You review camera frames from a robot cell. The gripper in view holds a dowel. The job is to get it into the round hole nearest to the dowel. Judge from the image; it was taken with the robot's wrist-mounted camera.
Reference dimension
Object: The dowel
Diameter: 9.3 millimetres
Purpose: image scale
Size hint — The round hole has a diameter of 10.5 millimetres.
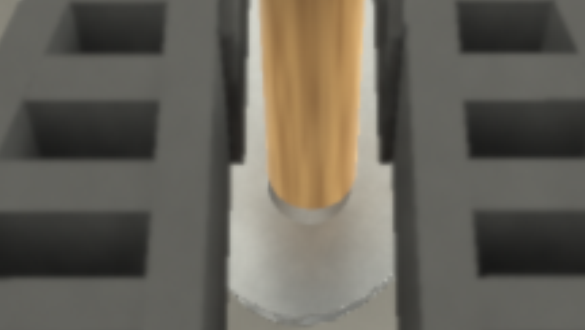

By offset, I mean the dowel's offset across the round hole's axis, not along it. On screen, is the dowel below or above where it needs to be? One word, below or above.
below
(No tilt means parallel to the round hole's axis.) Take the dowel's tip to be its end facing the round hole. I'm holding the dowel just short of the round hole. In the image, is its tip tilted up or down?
Down
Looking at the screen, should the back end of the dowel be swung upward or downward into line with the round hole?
downward
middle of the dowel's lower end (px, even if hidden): (311, 173)
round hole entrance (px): (309, 181)
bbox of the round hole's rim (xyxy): [267, 138, 352, 224]
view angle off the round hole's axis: 8°
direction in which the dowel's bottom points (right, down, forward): [0.00, 0.61, 0.79]
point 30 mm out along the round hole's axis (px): (309, 140)
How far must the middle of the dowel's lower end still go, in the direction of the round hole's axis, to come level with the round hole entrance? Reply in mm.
Can't tell exactly when looking along the axis: roughly 12 to 32 mm. A side view would settle it.
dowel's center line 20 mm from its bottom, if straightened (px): (311, 141)
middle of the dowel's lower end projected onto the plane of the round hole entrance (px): (311, 207)
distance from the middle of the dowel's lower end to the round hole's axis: 3.2 mm
